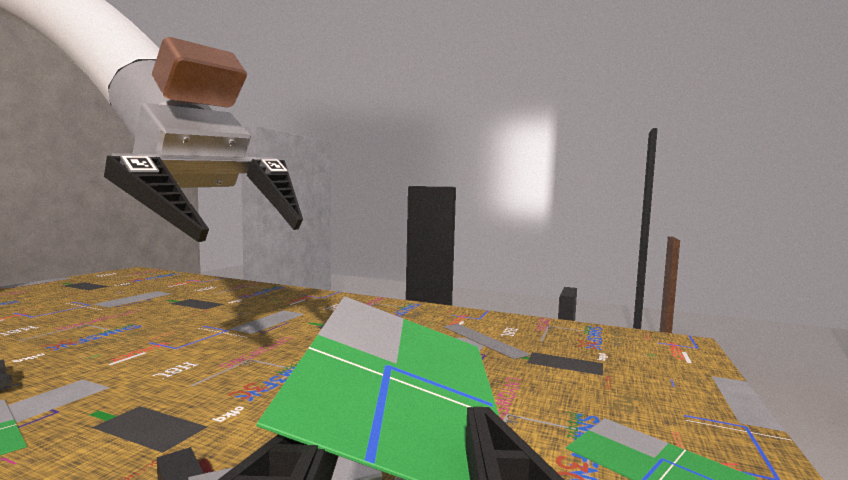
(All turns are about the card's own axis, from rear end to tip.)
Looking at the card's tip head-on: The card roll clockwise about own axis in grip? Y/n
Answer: No
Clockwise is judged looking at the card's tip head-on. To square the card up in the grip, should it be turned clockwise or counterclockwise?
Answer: Clockwise
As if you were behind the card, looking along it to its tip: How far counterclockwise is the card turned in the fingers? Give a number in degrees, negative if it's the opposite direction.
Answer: -20
